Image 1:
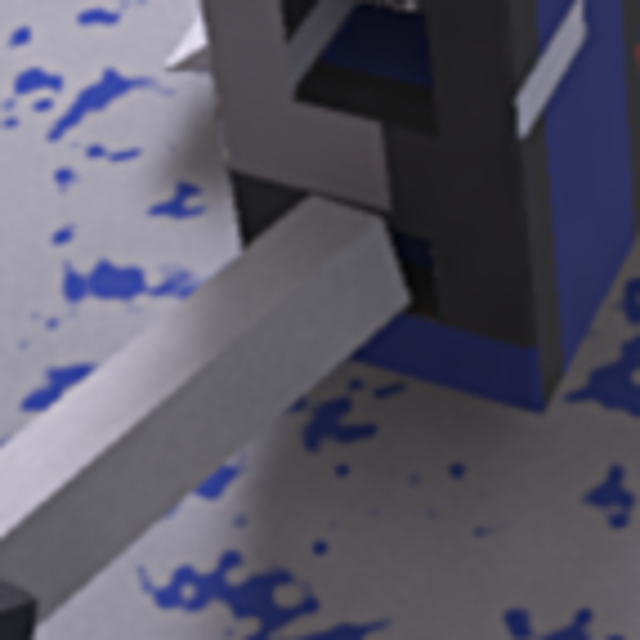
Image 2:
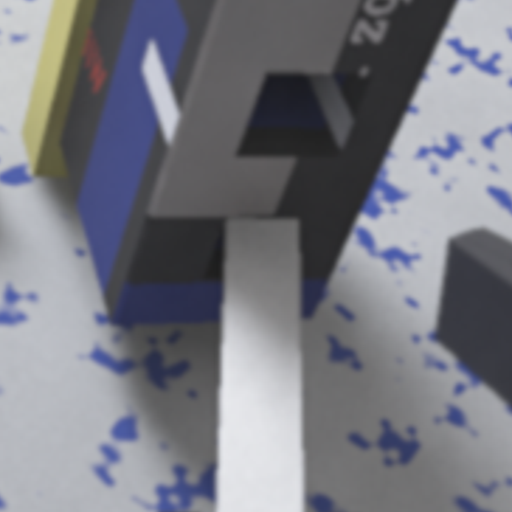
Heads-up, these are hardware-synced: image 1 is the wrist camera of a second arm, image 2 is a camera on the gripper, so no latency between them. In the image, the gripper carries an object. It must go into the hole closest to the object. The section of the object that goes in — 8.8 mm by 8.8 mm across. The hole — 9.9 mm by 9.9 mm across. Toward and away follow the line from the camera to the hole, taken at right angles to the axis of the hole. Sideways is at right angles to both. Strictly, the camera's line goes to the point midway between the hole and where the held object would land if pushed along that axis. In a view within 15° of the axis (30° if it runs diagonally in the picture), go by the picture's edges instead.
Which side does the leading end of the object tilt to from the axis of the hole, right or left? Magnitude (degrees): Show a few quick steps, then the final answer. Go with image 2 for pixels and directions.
Leading end at (262, 244)
30 mm back along its center line: (260, 432)
If it were straight, that would be at (335, 438)
The difference has a component of 67.8 px left
At about 8.86 px/mm, that's 67.8 / 8.86 = 7.7 mm
Its back end leans asin(7.7 / 30) = 15° that way, so its leading end points right
Answer: Right, 15°

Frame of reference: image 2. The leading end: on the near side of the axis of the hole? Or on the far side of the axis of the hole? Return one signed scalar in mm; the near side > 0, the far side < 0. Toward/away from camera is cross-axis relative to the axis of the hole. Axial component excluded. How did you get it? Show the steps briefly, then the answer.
Image 2: leading end at (262, 244), hole at (247, 254)
Image 1: leading end at (360, 247), hole at (384, 267)
Let g be the gap along the axis, d the offset away from image 2's camera, and s the offset to the right in image 2
s ≈ 2.2 mm
In image 2 it looks -0.6 mm out along the axis: 0.79 g + 0.62 d = -0.6
In image 1 it looks -2.7 mm across the axis (right is positive): 0.83 d + 0.55 s = -2.7
Solving: g = 2.9 mm, d = -4.7 mm
Answer: 4.7

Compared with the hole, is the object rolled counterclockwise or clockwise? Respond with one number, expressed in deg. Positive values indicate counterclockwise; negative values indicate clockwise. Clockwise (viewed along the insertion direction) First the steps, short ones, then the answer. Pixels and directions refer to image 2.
Across its leading end, its midline runs from (227, 243) to (297, 244)
Matched to the hole, that would run from (228, 237) to (296, 251)
So it's rolled about 16° counterclockwise
Answer: 16

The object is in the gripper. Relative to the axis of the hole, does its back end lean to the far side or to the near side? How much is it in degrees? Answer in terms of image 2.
Near side, 9°
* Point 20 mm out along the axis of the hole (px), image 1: (277, 437)
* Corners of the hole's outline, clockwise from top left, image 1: (329, 213), (430, 241), (439, 320), (340, 293)
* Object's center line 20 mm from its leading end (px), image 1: (189, 391)
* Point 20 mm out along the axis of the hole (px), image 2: (292, 376)
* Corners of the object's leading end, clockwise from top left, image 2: (227, 218), (298, 219), (296, 269), (227, 268)
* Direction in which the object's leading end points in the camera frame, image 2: [0.03, -0.68, 0.73]
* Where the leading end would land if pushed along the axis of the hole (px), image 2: (256, 227)
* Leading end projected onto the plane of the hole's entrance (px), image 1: (375, 224)
